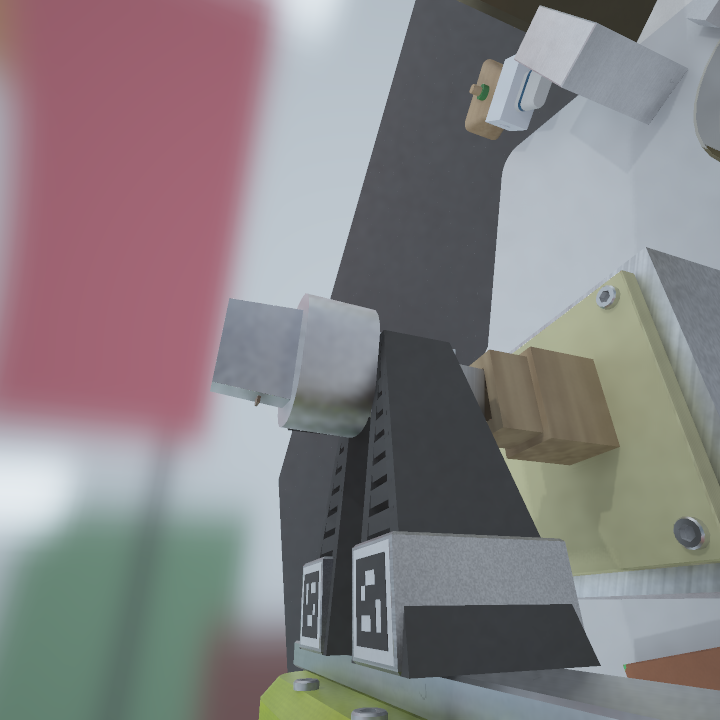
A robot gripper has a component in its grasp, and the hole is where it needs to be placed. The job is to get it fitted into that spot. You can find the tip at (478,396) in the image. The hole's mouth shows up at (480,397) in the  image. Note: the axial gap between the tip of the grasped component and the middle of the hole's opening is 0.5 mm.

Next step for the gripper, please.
Tilt the component's back end 2 degrees down in the image, pivoting on its tip. Turn it 11 degrees counterclockwise, as seen from its back end. Then slide it straight in.
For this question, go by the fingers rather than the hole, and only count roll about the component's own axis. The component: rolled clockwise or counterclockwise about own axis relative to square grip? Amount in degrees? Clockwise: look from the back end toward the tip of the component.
Clockwise, 11 degrees
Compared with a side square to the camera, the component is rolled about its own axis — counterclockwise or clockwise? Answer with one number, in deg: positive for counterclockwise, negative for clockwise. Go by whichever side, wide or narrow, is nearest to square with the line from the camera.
+19
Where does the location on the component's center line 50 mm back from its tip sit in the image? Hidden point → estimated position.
(287,358)
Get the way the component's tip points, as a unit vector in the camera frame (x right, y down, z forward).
[0.93, 0.19, 0.30]
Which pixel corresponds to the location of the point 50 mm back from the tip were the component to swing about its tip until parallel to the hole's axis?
(285,366)
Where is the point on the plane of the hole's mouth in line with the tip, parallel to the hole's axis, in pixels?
(480,396)
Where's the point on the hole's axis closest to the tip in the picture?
(478,396)
